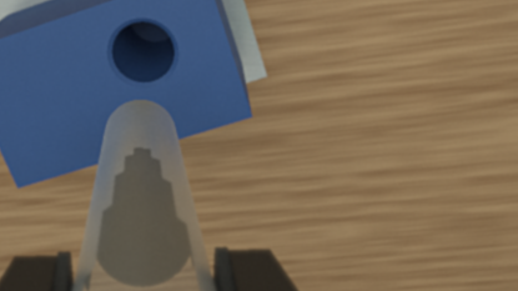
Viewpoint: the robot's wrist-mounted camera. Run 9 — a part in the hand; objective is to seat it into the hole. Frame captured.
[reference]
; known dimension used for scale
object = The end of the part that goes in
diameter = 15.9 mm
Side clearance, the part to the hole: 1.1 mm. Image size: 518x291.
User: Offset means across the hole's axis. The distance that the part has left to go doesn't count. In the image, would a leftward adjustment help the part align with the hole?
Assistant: Yes
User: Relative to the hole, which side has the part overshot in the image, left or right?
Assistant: Right
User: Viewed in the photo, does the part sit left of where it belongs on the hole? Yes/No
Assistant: No
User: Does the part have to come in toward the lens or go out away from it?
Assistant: in
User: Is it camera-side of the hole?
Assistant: No.
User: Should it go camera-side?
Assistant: Yes.
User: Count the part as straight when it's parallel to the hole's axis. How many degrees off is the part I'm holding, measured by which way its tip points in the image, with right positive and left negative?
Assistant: -3°
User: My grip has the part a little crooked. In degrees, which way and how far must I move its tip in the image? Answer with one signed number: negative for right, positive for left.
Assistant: -3°
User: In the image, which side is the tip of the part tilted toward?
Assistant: Left
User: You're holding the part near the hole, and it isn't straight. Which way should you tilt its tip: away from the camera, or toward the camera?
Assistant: toward
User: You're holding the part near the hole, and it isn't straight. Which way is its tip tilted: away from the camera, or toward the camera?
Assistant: away
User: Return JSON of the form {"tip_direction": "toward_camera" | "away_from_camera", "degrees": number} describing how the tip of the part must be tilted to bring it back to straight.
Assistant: {"tip_direction": "toward_camera", "degrees": 9}
